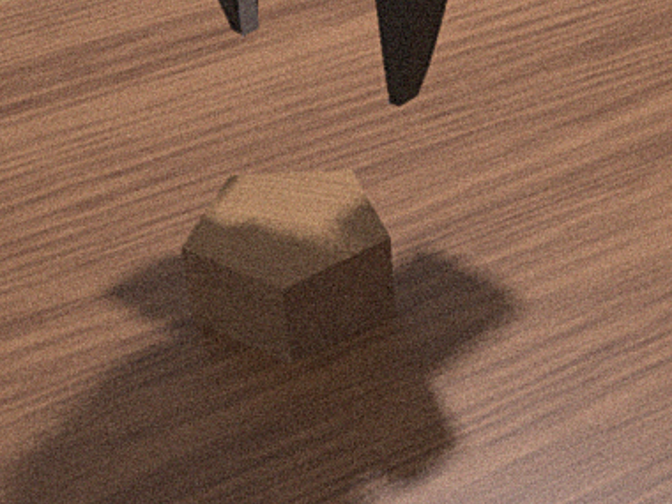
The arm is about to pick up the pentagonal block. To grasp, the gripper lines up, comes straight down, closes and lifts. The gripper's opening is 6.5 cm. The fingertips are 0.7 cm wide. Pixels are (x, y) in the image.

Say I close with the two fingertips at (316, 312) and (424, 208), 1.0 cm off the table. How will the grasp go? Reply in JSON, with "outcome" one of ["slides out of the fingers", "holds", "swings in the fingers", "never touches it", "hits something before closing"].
{"outcome": "hits something before closing"}
